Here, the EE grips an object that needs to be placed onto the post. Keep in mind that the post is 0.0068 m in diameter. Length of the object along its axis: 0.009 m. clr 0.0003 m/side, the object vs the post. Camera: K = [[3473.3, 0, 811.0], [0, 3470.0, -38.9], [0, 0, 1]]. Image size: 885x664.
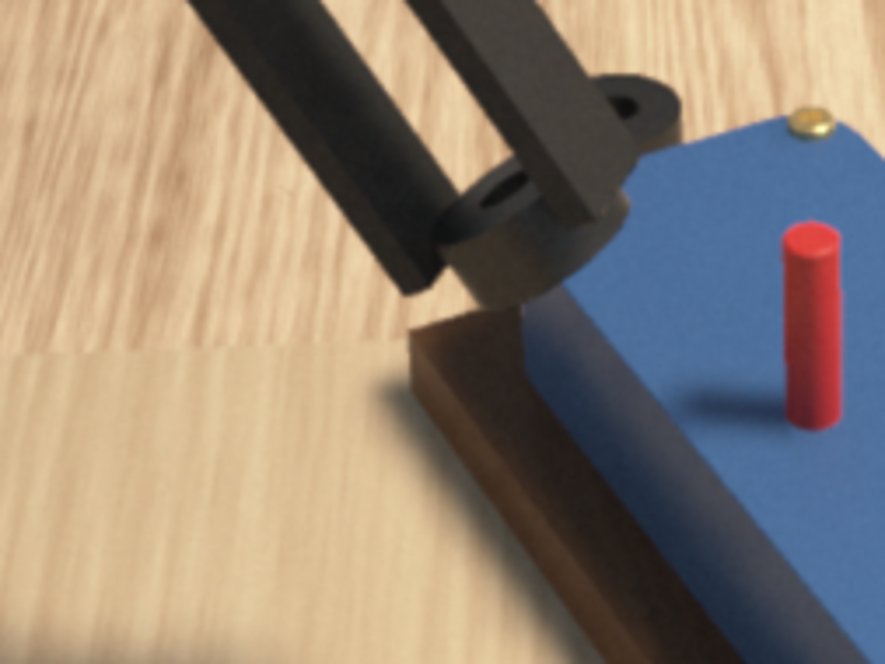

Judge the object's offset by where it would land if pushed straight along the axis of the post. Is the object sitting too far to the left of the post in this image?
Yes

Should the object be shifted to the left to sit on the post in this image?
No

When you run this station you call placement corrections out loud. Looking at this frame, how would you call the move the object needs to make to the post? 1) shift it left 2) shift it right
2

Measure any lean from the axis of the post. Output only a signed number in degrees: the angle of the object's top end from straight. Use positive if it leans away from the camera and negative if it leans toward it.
13

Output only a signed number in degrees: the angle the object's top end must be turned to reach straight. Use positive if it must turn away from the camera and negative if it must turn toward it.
-13

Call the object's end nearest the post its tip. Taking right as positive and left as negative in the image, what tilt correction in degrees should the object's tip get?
-31°

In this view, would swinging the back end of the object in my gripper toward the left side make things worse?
Yes

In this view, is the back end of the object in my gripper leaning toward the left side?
Yes

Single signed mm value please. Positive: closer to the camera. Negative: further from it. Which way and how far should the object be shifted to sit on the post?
-18.4
